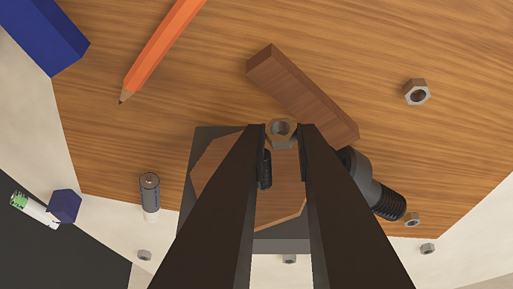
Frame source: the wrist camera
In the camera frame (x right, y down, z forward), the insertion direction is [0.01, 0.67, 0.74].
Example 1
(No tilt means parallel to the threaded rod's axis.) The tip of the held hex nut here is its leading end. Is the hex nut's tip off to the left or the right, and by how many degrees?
The right, 7°

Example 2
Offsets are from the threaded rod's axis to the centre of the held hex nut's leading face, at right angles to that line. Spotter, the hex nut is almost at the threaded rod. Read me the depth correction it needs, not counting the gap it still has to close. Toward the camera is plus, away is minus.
+8.0 mm

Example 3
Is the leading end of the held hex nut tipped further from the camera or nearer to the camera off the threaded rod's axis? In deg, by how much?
further, 2 degrees
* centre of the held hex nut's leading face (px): [282, 138]
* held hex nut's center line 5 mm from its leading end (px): [280, 131]
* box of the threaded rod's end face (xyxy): [253, 147, 270, 161]
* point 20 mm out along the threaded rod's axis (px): [260, 123]
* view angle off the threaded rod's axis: 39 degrees
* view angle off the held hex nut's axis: 39 degrees
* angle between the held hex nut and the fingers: 63 degrees

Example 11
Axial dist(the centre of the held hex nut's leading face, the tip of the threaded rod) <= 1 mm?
yes
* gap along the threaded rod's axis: 1.0 mm
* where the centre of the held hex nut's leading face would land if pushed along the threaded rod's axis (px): [282, 139]
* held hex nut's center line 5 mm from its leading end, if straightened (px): [282, 131]
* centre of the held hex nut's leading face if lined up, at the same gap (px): [262, 152]
